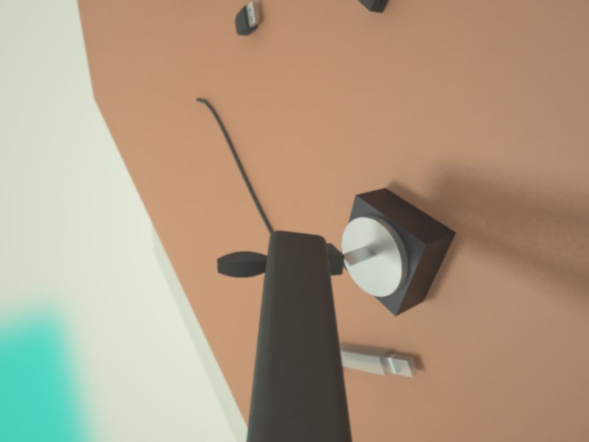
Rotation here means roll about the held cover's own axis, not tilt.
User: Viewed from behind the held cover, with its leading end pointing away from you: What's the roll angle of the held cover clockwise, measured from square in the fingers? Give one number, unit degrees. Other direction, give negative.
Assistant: -15
